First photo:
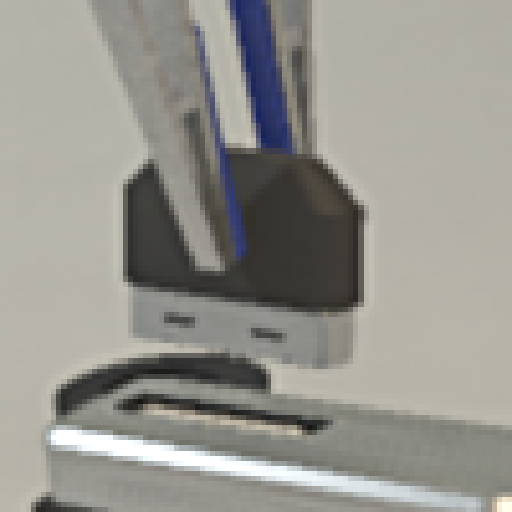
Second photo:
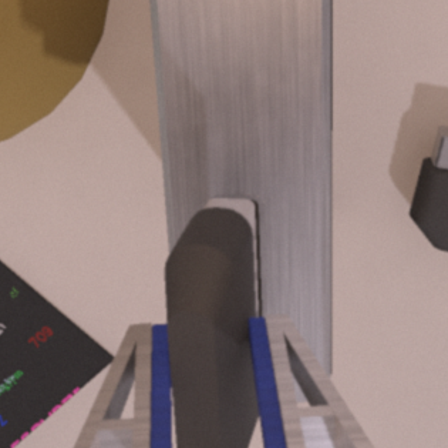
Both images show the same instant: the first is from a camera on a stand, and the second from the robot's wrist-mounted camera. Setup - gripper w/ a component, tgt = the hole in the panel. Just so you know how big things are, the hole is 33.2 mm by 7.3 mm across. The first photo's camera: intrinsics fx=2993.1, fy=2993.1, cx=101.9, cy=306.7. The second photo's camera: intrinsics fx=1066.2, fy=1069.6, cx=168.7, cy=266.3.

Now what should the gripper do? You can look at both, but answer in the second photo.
Swing the component's back end 8 deg right, pivoting on its leading end. Shift the component 4.5 mm away from the camera. Then push it straight in.
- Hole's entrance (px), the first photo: (220, 414)
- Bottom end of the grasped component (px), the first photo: (239, 348)
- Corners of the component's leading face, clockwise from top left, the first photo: (126, 336), (158, 328), (357, 361), (326, 370)
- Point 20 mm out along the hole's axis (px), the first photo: (204, 270)
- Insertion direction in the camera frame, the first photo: [0.11, 0.95, 0.28]
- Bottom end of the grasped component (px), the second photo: (235, 299)
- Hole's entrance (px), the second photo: (239, 294)
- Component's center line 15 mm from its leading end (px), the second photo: (213, 349)
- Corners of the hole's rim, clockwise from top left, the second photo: (211, 199), (258, 199), (264, 381), (221, 381)
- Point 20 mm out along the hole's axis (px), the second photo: (231, 362)
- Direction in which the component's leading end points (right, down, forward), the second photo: [0.26, -0.43, 0.86]
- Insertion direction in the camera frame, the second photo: [0.11, -0.46, 0.88]
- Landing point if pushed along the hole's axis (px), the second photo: (238, 269)
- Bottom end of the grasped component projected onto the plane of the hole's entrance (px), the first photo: (247, 419)
